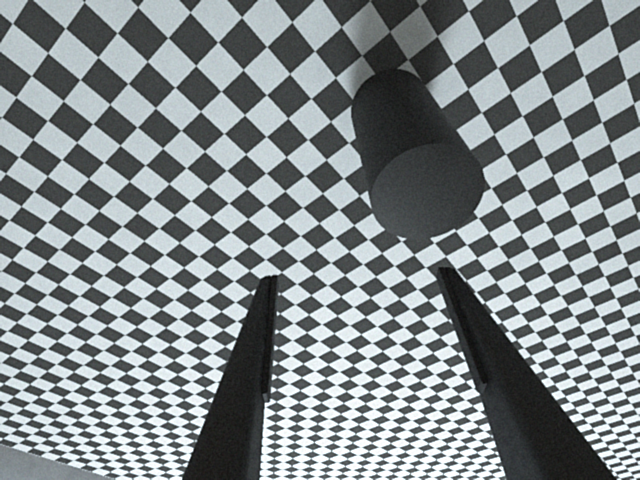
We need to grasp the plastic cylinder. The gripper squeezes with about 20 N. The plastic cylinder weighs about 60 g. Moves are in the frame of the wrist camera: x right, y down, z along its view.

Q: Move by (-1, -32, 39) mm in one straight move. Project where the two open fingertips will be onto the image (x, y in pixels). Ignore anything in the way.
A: (285, 186) and (403, 180)

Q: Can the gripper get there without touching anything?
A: No
